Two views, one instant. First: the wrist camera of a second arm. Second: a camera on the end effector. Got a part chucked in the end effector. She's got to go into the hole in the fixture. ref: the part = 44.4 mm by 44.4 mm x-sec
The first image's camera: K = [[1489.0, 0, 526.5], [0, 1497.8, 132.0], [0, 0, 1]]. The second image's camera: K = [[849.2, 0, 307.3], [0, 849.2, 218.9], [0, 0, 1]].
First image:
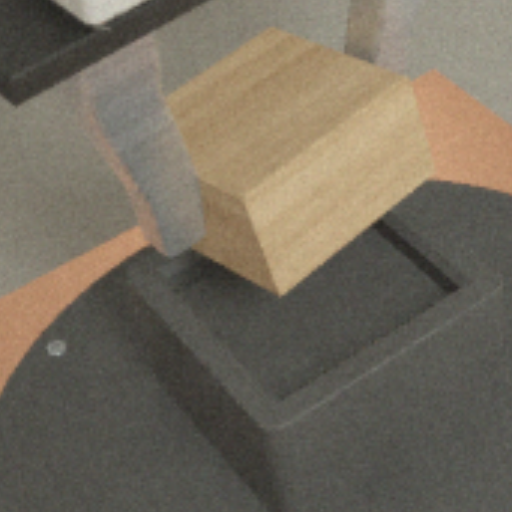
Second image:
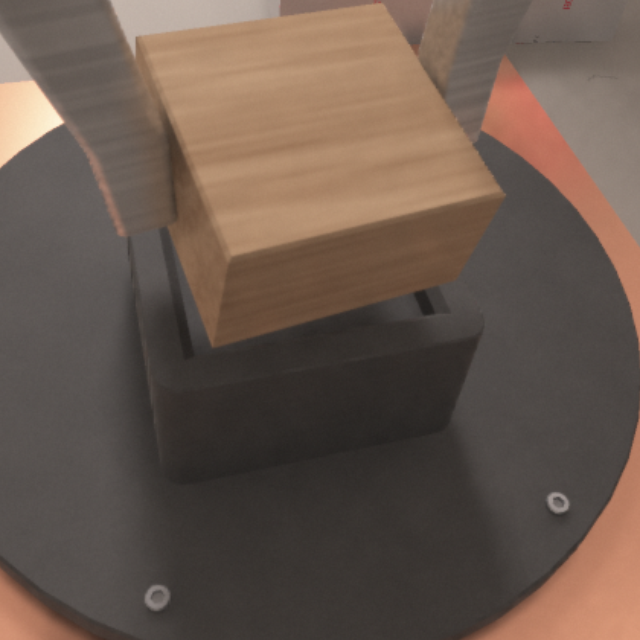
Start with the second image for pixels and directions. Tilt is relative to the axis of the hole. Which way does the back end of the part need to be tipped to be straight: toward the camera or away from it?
The back end needs to be tipped away from the camera.
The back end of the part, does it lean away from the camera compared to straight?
No
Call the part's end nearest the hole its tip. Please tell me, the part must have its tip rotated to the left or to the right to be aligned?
To the right.
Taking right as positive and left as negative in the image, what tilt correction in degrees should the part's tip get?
6°
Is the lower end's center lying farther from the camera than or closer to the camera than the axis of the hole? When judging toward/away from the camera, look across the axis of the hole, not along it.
Closer
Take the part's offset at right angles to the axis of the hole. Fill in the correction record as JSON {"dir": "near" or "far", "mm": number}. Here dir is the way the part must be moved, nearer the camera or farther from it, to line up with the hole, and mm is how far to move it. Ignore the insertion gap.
{"dir": "far", "mm": 7.8}
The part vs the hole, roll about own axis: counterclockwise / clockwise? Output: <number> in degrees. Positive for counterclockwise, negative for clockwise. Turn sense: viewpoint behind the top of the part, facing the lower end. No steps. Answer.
9
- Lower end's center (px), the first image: x=292, y=200
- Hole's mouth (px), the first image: x=311, y=275
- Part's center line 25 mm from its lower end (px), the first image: x=259, y=105
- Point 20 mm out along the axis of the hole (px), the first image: x=299, y=207
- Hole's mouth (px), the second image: x=289, y=236
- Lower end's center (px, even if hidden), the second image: x=291, y=209
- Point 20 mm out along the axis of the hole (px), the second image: x=295, y=161
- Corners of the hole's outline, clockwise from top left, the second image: x=157, y=172, x=364, y=147, x=437, y=307, x=194, y=349
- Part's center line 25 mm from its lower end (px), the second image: x=316, y=113
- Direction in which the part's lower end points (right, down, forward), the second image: [-0.17, 0.58, 0.79]
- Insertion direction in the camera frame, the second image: [-0.07, 0.69, 0.72]
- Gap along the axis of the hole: 15.4 mm
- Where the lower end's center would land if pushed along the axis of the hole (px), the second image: x=286, y=265
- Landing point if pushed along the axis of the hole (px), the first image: x=302, y=252
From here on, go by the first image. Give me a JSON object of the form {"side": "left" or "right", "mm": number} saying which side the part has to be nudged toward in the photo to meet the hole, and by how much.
{"side": "right", "mm": 1.1}
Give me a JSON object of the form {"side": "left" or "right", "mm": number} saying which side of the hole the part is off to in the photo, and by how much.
{"side": "left", "mm": 1.1}
